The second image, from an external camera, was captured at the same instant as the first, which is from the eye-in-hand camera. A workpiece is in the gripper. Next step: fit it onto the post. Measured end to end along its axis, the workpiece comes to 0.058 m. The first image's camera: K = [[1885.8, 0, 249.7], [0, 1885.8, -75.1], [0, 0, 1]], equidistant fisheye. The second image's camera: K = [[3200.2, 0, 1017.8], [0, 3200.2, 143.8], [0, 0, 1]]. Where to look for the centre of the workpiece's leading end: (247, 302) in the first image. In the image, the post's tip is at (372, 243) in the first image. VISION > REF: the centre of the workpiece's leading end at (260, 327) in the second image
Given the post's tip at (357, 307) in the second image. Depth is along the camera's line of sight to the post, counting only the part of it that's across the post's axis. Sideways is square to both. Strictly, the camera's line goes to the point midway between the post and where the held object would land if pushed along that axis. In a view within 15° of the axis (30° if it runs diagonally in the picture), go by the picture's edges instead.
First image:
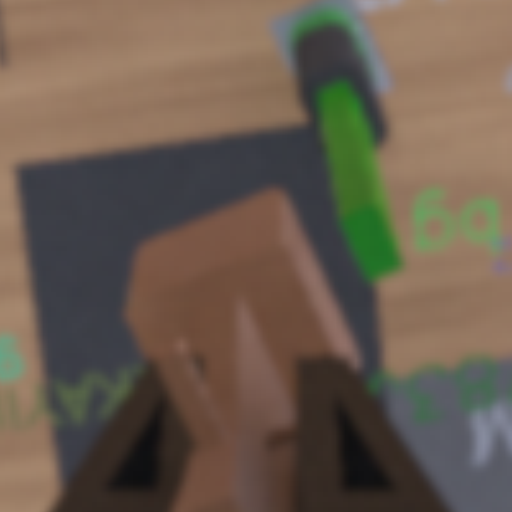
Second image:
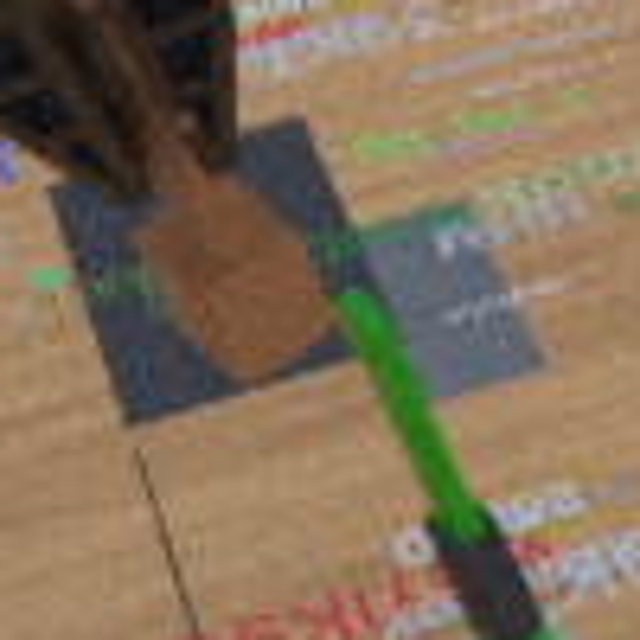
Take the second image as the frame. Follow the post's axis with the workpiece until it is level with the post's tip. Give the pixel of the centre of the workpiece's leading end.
(275, 357)
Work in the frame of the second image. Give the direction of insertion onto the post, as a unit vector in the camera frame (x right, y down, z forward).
[0.18, 0.71, 0.68]
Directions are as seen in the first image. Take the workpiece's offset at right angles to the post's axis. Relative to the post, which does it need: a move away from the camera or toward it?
toward
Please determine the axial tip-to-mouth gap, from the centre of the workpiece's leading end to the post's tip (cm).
0.59
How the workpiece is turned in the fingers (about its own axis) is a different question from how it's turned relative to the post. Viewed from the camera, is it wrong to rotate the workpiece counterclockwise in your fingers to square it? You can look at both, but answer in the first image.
Yes
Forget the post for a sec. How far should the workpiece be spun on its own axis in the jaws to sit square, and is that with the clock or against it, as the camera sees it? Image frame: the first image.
24 degrees with the clock
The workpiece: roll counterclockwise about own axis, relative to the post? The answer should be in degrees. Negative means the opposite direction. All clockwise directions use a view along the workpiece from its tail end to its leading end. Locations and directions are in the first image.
-1
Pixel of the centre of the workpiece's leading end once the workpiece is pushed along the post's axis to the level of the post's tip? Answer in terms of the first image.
(246, 279)
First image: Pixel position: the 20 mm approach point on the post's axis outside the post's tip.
(390, 321)
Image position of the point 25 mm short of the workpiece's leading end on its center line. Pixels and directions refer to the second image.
(187, 188)
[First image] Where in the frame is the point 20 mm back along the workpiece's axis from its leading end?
(247, 380)
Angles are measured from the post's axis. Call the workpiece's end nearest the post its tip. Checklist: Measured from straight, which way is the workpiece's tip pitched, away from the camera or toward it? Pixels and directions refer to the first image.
The tip is pitched 3° away from the camera.
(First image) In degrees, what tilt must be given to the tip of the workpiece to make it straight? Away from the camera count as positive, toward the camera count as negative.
-3°
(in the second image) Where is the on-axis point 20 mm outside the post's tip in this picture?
(307, 202)
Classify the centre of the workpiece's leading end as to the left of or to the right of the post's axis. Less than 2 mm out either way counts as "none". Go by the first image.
left
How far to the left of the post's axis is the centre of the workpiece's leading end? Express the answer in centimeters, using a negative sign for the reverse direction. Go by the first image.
1.22
